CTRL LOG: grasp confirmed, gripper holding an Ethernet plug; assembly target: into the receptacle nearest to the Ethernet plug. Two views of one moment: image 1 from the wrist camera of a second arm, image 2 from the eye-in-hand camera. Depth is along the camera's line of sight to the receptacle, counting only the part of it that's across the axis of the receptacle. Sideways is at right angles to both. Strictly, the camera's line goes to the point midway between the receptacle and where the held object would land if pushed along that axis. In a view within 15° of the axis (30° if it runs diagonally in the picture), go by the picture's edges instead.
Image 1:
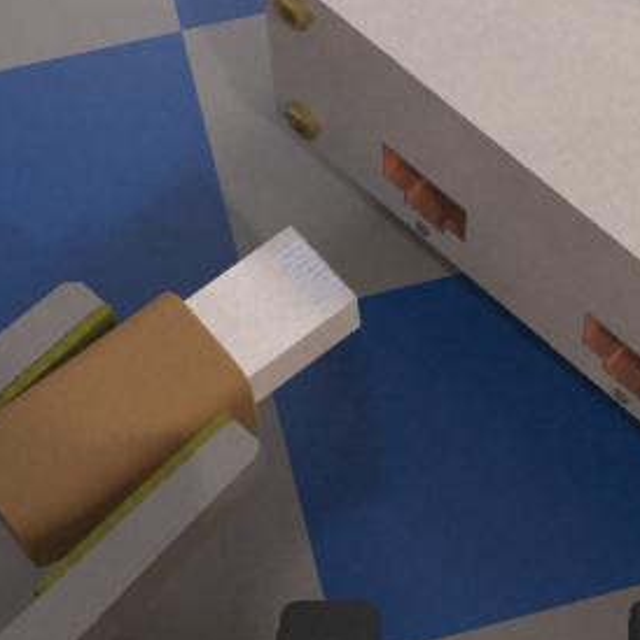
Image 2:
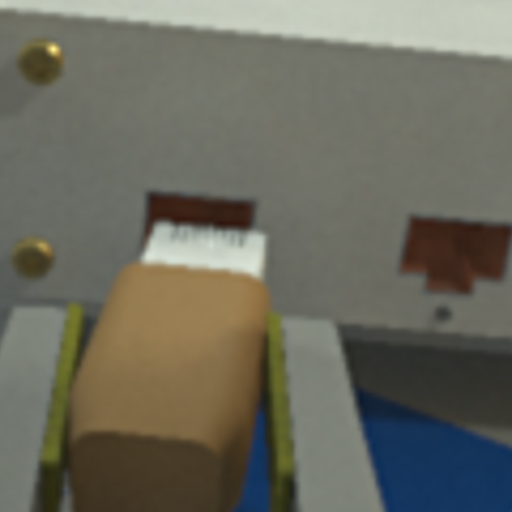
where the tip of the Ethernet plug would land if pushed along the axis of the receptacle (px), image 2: x=209, y=194
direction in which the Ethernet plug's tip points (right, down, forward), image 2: [0.12, -0.49, 0.86]
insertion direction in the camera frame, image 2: [0.00, -0.49, 0.87]
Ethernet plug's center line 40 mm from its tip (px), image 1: x=18, y=499
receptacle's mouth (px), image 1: x=424, y=192
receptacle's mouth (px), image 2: x=199, y=225
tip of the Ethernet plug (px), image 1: x=326, y=274
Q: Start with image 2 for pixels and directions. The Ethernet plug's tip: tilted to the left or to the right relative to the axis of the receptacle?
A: right
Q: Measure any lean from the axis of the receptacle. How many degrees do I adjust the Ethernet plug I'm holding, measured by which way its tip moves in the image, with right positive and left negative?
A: -7.1°
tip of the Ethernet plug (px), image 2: x=209, y=256
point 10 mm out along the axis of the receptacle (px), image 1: x=362, y=250
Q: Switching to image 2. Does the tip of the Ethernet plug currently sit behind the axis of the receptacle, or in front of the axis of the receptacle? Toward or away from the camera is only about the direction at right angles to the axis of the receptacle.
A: in front
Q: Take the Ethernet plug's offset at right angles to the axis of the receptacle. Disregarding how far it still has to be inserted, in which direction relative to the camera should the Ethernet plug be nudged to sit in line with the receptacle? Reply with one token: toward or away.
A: away
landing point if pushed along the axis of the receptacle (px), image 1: x=429, y=179
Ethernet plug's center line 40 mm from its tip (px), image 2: x=149, y=471
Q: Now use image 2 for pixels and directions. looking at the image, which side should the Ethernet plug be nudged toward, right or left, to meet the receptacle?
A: left
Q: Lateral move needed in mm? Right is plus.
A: -1.2 mm
